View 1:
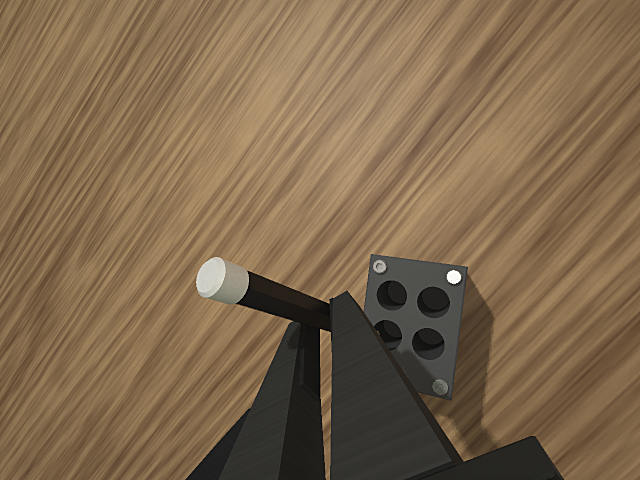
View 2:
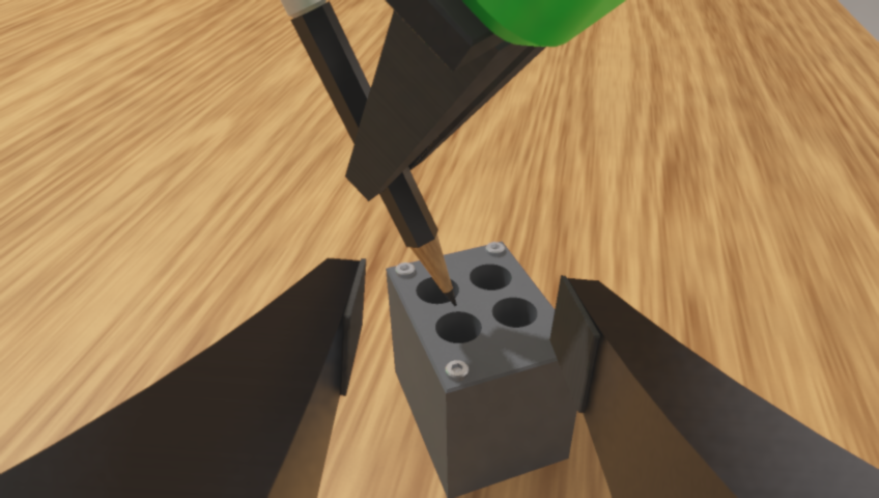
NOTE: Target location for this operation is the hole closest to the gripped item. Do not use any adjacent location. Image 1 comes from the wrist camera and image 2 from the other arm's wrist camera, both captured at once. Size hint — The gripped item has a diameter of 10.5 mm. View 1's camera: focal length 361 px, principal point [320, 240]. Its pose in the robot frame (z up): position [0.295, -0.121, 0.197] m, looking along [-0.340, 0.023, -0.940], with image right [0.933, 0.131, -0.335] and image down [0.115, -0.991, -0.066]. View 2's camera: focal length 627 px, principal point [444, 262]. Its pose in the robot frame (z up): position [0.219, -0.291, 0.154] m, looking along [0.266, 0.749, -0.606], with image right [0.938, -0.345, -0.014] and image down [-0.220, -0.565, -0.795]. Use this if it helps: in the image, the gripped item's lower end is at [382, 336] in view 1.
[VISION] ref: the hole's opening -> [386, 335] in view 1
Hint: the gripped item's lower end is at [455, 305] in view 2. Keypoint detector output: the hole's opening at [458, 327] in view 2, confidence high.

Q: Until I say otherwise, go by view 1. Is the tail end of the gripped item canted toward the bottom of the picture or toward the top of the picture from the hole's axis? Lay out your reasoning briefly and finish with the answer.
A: Leading end at [382, 336]
50 mm back along its center line: [321, 315]
If it were straight, that would be at [356, 365]
The difference has a component of 44.4 px toward the top of the picture
At about 2.98 px/mm, that's 44.4 / 2.98 = 14.9 mm
Its tail end leans asin(14.9 / 50) = 17° that way, so its leading end points toward the bottom of the picture
Final answer: Up
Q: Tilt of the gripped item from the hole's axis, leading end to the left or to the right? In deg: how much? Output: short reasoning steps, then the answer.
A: Leading end at [382, 336]
50 mm back along its center line: [321, 315]
If it were straight, that would be at [356, 365]
The difference has a component of 38.0 px to the left
At about 2.82 px/mm, that's 38.0 / 2.82 = 13.5 mm
Its tail end leans asin(13.5 / 50) = 16° that way, so its leading end points to the right
Final answer: Right, 16°
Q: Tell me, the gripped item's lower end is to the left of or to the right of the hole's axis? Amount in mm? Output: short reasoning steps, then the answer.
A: Leading end at [382, 336], hole at [386, 335]
Gap along the axis ≈ 8.5 mm
Pushed straight in, it lands at [385, 333]
Its miss has a component of 1.1 px to the left
Scale that way ≈ 2.1 px/mm
Offset = 1.1 / 2.1 = 0.5 mm
Final answer: Left, 0.5 mm
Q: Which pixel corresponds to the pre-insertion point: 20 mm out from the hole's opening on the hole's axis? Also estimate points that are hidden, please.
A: [379, 343]
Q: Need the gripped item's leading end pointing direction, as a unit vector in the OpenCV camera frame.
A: [0.56, 0.35, 0.75]
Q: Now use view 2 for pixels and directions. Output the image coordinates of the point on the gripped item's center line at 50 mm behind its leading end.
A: [383, 160]
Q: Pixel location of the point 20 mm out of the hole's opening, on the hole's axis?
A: [458, 276]
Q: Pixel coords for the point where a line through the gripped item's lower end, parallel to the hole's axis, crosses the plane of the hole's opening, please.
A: [455, 325]
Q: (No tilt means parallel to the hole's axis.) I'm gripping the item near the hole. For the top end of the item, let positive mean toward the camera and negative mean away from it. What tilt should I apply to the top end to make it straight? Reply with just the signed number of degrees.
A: 8
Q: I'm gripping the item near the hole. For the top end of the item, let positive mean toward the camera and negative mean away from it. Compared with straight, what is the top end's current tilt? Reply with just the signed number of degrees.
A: -8
